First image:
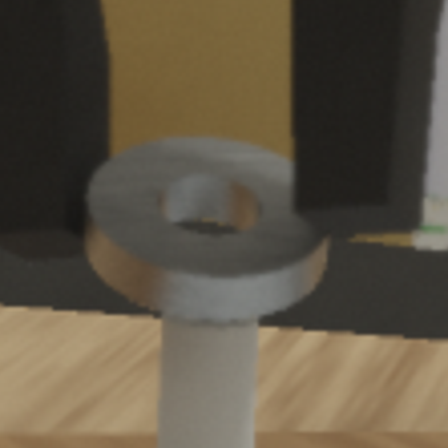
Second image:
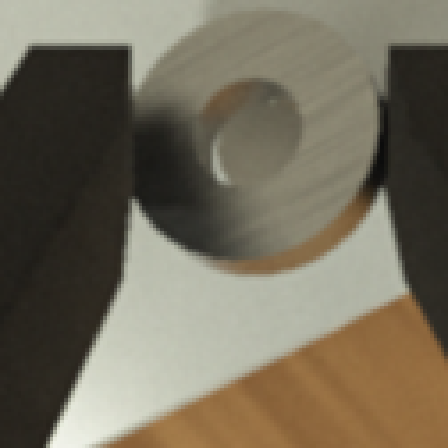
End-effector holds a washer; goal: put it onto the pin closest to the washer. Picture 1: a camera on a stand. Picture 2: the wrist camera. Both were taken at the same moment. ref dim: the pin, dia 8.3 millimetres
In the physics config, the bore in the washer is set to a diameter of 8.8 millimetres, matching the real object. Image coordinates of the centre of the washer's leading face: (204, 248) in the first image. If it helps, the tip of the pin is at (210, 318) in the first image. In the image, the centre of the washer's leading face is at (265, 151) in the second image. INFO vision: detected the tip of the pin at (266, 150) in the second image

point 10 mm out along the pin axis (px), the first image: (215, 201)
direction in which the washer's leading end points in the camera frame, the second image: [0.32, 0.34, 0.88]
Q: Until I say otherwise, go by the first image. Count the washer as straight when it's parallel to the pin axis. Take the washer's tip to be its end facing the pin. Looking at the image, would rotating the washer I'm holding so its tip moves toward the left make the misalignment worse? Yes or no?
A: Yes
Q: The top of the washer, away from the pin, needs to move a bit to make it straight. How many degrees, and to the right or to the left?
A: 3.6° to the left
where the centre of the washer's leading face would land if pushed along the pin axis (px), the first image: (201, 317)
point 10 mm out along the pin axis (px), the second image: (249, 158)
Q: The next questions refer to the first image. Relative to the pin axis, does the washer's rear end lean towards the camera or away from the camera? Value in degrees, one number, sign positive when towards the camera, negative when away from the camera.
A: 25.7
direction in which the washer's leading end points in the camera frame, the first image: [-0.10, 0.84, 0.54]
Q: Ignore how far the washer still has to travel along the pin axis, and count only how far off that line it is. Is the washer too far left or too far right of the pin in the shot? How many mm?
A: Left, 0.7 mm
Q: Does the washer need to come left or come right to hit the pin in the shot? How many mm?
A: Right, 0.7 mm
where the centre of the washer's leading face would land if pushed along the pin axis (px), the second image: (274, 147)
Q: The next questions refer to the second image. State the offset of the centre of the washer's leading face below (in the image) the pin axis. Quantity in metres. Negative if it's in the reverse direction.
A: -0.0003
